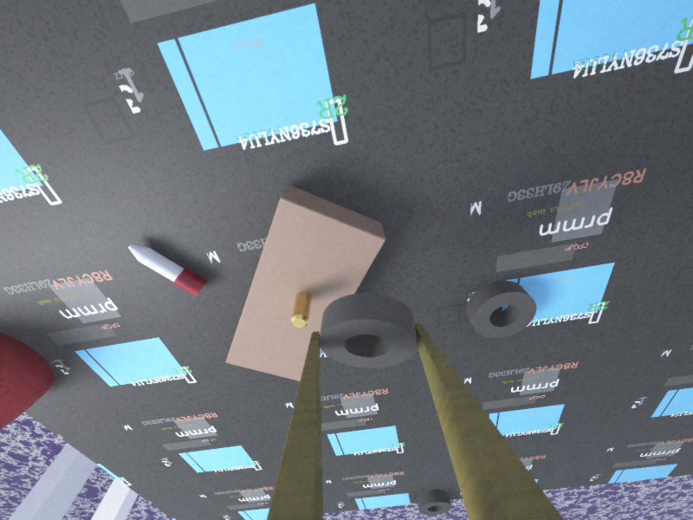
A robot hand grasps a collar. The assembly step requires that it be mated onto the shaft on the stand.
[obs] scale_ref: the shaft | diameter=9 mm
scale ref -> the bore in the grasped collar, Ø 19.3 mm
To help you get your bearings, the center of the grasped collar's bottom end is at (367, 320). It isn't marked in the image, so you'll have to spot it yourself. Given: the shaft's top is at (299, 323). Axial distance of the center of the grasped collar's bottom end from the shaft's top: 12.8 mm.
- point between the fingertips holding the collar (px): (366, 330)
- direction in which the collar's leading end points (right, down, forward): [0.07, -0.71, 0.70]

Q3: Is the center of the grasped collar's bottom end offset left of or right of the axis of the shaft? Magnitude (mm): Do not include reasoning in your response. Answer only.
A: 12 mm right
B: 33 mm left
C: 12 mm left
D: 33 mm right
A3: D
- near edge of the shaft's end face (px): (299, 318)
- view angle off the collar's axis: 57 deg
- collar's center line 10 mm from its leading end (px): (367, 341)
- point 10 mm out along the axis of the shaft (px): (296, 337)
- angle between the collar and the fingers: 15 deg

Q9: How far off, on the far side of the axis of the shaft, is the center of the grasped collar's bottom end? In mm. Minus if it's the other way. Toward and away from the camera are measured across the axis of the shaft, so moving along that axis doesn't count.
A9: -15

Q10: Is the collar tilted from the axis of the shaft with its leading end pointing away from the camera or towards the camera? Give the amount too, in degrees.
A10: towards, 14 deg

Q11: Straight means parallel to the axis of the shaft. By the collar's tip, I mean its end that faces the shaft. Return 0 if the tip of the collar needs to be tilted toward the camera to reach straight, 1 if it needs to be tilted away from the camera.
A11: 1

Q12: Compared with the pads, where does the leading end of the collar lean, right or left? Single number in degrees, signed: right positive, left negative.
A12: 9
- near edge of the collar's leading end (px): (372, 292)

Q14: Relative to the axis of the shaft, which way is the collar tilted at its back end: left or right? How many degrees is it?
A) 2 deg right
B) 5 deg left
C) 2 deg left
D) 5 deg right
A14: B

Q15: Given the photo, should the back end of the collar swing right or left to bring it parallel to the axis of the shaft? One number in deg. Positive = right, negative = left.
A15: 5
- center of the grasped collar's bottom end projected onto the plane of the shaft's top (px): (365, 302)
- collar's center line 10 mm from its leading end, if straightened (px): (369, 337)
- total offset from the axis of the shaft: 36 mm
